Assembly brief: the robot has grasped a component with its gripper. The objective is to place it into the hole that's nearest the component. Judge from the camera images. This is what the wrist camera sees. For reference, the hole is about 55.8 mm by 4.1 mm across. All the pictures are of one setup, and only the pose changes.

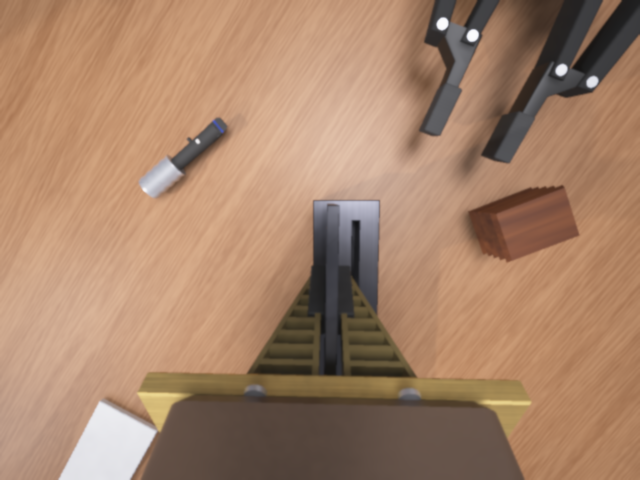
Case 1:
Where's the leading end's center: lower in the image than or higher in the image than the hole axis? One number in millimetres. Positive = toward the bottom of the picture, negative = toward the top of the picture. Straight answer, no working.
-9.9
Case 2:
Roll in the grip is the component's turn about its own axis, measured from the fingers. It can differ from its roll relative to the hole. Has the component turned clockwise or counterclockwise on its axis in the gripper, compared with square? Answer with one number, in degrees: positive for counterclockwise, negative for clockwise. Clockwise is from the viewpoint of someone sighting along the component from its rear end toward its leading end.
0
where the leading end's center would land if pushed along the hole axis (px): (329,253)

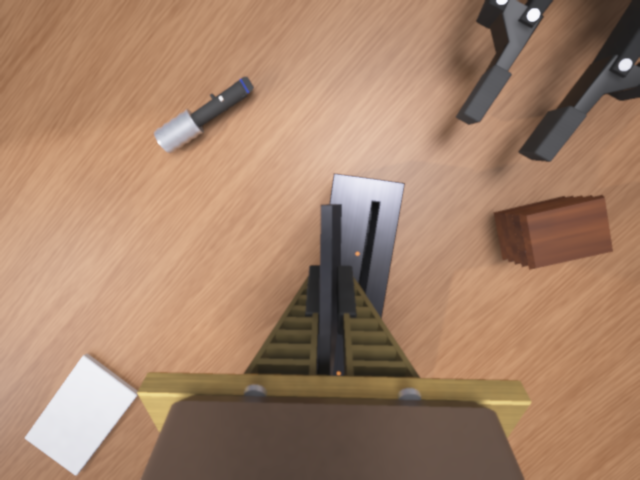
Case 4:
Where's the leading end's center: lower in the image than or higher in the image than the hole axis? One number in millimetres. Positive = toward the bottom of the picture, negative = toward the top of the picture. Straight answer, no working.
1.0
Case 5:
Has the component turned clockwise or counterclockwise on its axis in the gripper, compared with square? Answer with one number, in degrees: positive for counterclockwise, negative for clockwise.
0
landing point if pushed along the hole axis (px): (337,256)

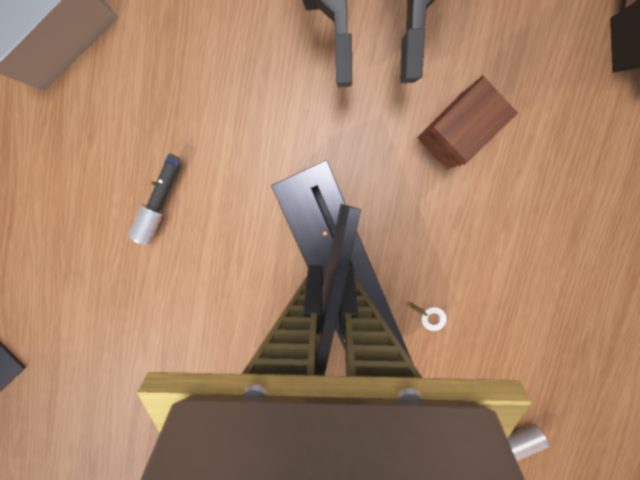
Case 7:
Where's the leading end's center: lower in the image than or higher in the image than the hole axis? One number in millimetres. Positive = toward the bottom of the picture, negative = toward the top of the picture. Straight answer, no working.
11.3
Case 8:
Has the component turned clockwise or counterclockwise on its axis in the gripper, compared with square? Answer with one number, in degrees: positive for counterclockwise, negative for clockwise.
-11
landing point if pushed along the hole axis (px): (332,248)

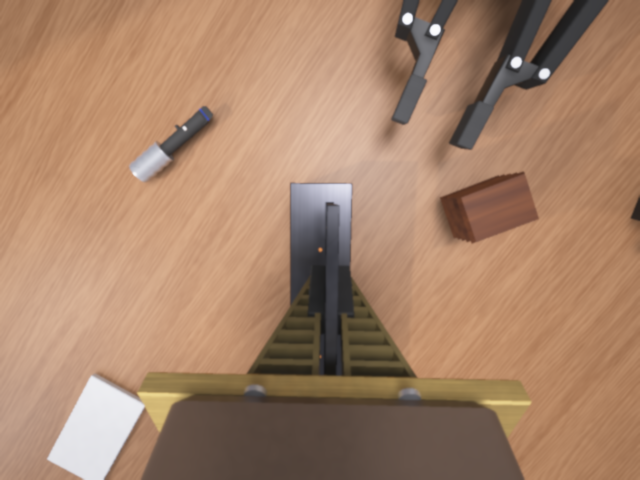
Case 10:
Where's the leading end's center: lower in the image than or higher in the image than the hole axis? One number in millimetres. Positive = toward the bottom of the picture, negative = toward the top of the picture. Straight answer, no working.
0.0
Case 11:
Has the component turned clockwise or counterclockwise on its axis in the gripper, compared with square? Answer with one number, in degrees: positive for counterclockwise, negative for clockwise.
0
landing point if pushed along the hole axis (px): (329,249)

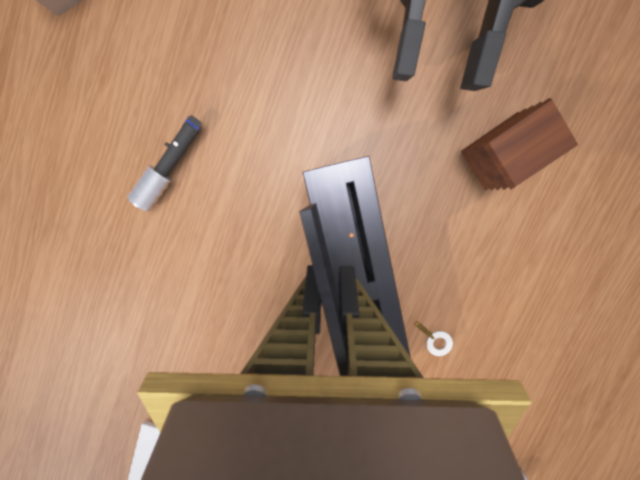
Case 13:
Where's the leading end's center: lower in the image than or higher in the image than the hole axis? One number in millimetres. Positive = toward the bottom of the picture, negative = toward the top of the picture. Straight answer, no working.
10.7
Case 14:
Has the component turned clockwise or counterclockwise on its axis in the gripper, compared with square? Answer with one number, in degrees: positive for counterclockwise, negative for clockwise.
14
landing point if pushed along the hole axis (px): (325,252)

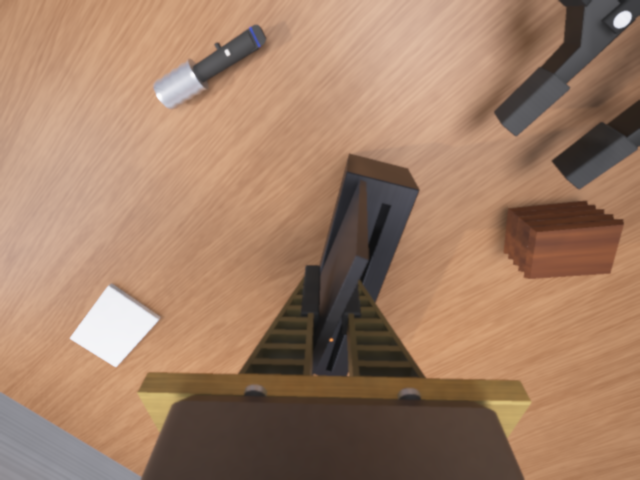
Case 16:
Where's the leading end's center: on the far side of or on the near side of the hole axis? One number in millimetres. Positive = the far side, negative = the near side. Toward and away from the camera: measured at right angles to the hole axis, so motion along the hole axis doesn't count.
-14.4
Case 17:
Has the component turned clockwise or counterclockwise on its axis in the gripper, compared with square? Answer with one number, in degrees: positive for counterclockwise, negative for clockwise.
-19
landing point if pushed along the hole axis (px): (342,227)
